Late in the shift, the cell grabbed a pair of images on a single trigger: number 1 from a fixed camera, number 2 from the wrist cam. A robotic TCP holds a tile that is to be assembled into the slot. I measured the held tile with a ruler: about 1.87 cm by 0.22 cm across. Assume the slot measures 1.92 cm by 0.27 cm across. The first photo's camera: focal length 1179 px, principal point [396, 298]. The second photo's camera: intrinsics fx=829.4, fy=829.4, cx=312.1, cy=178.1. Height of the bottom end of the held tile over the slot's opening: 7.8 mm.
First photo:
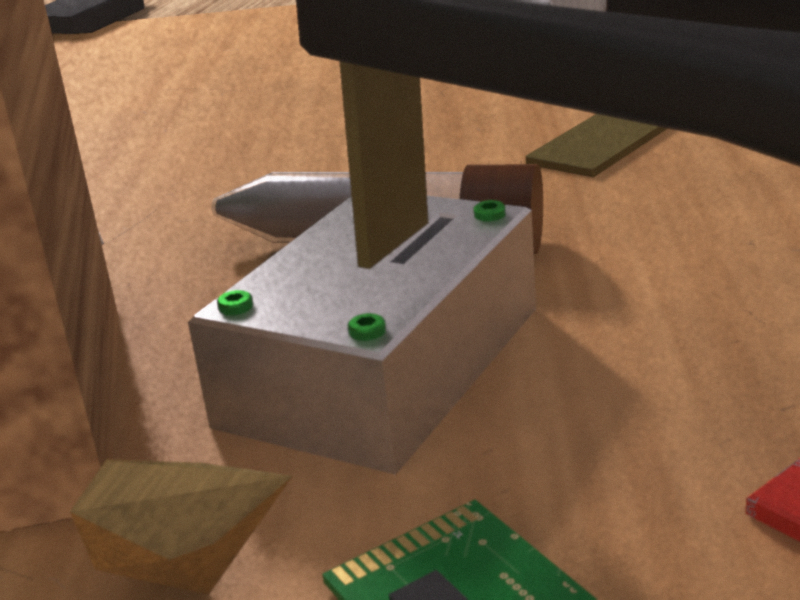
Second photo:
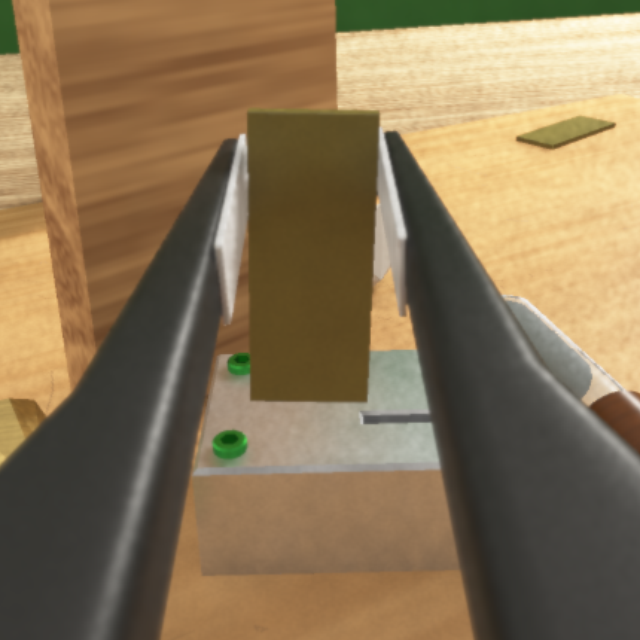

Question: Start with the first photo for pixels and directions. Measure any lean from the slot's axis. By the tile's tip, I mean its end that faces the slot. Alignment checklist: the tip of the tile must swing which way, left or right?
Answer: right
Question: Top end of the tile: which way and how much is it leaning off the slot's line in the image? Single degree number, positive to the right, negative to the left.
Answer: 2°
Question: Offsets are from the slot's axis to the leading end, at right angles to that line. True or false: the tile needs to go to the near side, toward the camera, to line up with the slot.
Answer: False
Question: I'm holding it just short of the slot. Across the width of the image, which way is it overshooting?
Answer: To the left.
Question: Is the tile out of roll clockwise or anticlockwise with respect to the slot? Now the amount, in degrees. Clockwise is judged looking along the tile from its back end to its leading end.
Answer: 0°
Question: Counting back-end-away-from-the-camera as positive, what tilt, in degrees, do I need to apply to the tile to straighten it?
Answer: -2 degrees
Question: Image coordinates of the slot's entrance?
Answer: [421, 237]
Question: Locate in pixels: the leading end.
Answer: [394, 245]
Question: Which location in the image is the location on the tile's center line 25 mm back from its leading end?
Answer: [382, 86]
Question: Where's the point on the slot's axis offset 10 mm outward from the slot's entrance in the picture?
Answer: [416, 183]
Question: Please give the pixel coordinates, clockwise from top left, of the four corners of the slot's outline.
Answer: [387, 260], [440, 214], [453, 215], [402, 262]
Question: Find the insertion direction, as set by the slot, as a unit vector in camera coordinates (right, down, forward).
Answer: [0.10, 0.88, 0.46]
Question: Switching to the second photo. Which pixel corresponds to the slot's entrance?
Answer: [419, 415]
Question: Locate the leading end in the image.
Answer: [309, 398]
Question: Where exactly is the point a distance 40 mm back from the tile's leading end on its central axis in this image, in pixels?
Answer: [312, 162]
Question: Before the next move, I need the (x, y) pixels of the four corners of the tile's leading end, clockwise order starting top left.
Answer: [251, 394], [366, 395], [367, 403], [250, 402]
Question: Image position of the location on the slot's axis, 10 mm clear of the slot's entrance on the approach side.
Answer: [420, 364]
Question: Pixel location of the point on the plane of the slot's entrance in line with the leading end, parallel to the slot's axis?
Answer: [310, 439]
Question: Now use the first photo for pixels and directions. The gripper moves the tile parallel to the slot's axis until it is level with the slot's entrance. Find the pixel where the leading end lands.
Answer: [399, 290]
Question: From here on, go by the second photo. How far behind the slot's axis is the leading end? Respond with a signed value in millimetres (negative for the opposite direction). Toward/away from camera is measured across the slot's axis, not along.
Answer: -6.6
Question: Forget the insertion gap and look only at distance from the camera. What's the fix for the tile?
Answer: Move it away from the camera.
